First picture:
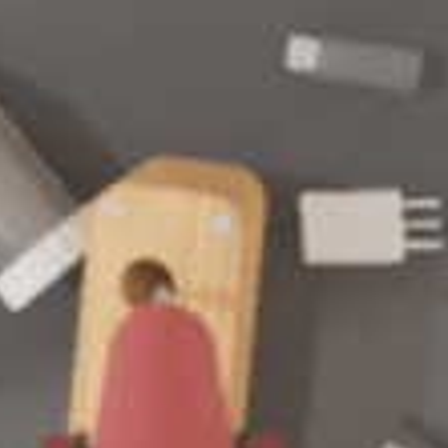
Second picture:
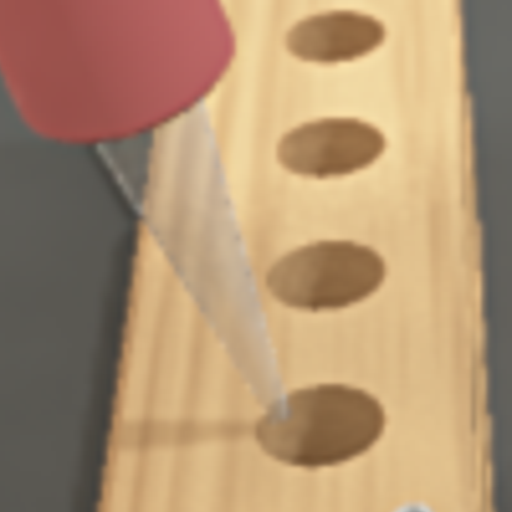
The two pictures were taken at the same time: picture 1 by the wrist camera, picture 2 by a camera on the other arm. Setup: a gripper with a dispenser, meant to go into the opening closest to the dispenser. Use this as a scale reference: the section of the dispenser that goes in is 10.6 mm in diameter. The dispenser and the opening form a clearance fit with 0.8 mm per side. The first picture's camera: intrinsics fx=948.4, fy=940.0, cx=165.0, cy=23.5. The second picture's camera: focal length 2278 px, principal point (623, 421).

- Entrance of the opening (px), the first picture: (147, 285)
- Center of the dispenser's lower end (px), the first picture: (162, 290)
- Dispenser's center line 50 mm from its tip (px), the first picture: (162, 381)
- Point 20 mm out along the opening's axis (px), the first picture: (125, 313)
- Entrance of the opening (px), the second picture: (321, 424)
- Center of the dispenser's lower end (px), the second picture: (279, 416)
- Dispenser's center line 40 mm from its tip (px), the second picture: (123, 61)
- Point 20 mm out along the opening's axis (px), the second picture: (292, 252)
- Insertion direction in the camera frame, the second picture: [0.04, 0.77, 0.64]
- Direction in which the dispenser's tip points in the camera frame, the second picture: [0.23, 0.73, 0.64]
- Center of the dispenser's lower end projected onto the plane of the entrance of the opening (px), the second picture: (281, 427)
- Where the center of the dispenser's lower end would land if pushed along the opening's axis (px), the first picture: (164, 288)

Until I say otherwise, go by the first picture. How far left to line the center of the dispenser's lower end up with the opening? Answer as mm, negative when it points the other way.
3.7

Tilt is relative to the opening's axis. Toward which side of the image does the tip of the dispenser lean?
Left
